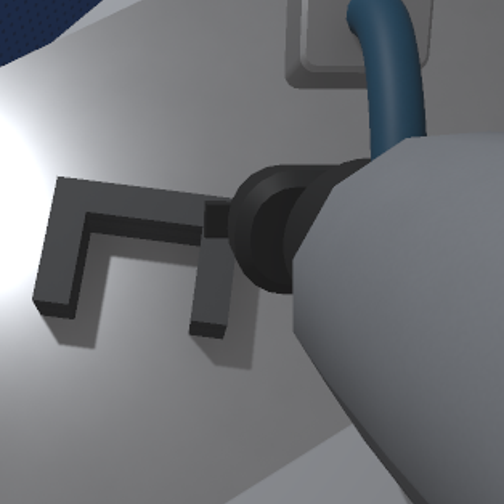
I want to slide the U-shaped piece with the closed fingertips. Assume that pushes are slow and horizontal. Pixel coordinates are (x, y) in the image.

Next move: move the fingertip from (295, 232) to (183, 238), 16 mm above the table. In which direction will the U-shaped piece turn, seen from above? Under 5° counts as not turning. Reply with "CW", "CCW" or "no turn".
no turn

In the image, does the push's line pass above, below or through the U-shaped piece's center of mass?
Through it

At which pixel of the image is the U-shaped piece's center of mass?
(142, 244)

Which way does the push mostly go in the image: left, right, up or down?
left
